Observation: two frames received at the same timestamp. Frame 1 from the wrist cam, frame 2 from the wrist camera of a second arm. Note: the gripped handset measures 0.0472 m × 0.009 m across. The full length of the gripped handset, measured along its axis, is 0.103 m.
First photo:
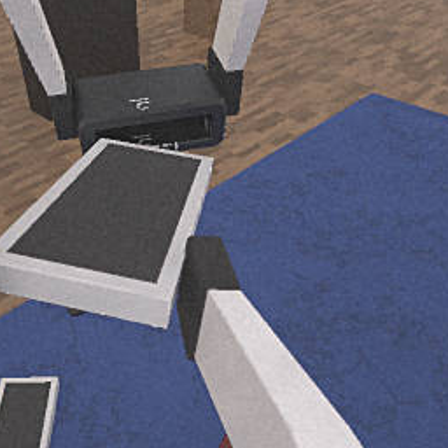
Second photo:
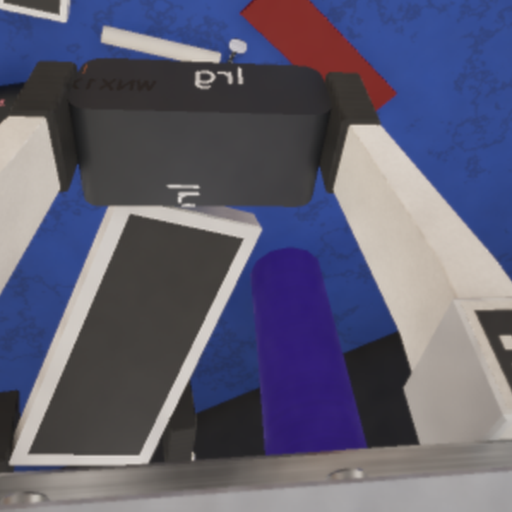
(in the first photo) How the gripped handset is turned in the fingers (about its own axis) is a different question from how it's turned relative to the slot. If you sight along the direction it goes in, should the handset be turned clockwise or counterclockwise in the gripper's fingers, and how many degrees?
Counterclockwise, 1.6 degrees
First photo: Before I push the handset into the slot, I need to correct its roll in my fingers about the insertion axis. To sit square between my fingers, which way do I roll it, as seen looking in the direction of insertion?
Counterclockwise
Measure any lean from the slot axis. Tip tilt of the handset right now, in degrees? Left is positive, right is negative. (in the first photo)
-16.0°
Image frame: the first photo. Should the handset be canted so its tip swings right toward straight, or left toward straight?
Left
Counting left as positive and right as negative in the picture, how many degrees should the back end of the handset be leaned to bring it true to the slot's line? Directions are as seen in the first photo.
-16.0°
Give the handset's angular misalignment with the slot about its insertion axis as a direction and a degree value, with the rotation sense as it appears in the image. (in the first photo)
clockwise 8.9 deg
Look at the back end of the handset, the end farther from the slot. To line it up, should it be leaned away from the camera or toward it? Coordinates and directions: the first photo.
Away
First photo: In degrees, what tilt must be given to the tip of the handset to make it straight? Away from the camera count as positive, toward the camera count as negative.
-24.1°
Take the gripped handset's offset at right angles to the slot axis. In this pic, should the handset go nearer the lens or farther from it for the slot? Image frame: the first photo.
Nearer
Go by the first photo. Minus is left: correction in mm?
2.9 mm
